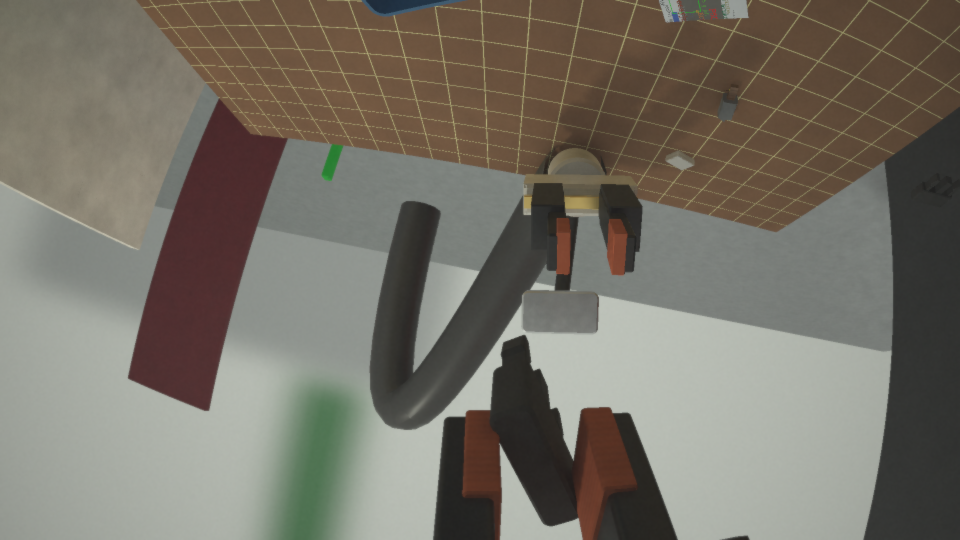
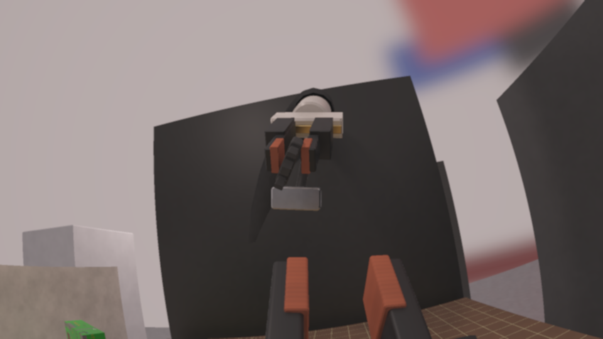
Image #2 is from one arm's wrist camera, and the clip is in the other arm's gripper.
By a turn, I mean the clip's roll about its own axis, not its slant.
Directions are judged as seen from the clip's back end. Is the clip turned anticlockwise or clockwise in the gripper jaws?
anticlockwise
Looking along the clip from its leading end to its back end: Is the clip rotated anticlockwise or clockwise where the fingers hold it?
clockwise
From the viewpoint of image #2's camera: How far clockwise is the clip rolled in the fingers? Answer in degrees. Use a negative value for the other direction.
24
